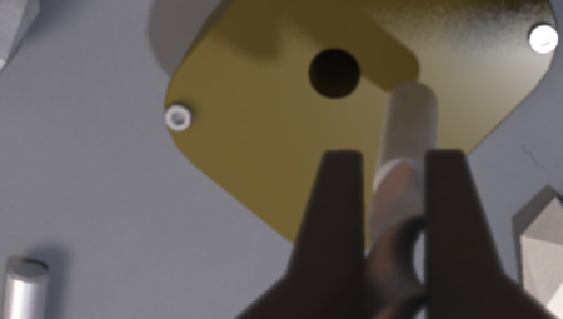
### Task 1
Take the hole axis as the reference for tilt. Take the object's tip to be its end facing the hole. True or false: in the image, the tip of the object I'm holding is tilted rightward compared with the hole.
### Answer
True
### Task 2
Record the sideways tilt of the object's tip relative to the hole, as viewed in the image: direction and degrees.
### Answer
Right, 2.8°
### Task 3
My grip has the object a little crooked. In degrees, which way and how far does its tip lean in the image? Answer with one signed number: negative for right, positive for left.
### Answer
-2.8°
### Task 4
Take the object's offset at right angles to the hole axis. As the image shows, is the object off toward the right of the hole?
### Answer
Yes
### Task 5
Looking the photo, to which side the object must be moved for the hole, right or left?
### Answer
Left
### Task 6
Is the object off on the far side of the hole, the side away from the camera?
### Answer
Yes
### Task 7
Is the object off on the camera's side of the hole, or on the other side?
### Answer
the other side
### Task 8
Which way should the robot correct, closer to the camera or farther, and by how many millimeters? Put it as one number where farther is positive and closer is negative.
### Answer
-1 mm
